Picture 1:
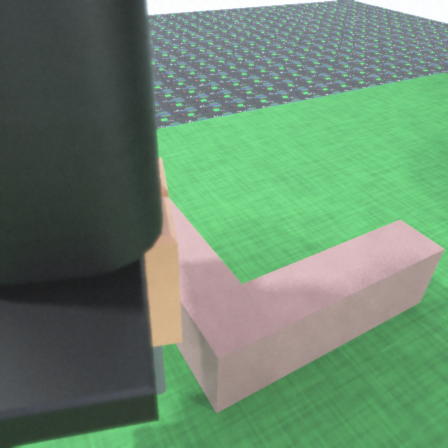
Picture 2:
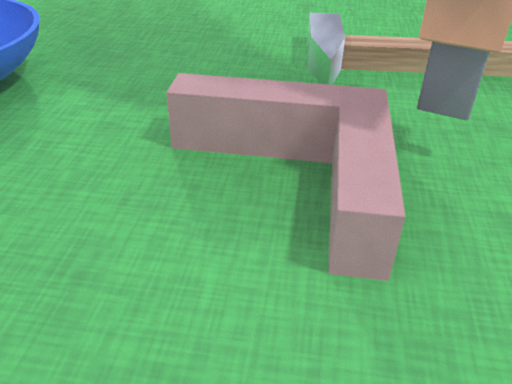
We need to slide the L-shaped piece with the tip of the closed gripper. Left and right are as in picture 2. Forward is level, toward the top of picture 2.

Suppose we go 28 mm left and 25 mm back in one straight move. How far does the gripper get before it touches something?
About 22 mm
